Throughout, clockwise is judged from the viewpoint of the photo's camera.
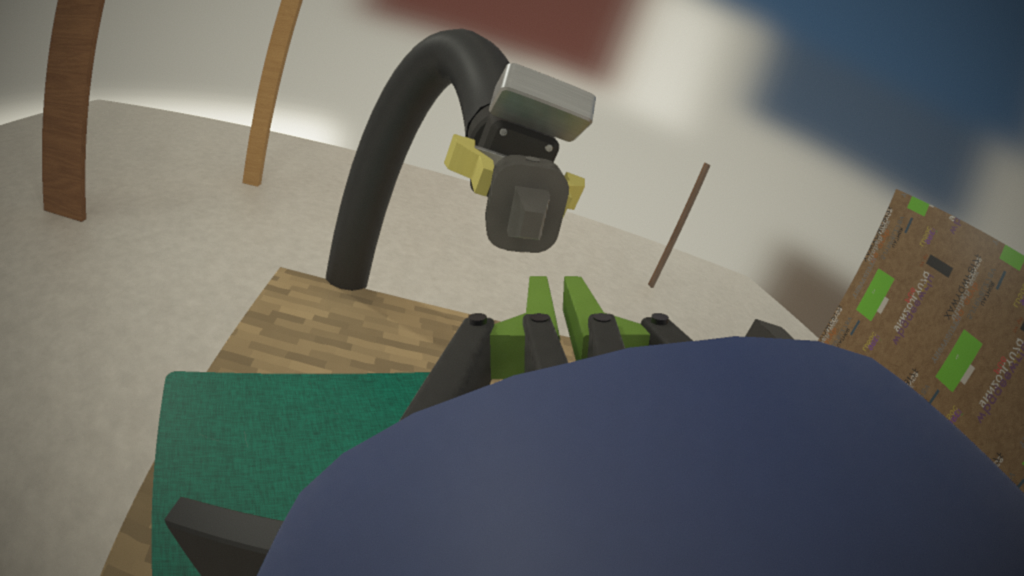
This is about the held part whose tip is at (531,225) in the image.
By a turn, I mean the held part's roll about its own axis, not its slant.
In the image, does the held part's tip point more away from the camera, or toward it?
toward

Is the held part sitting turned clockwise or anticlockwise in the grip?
anticlockwise
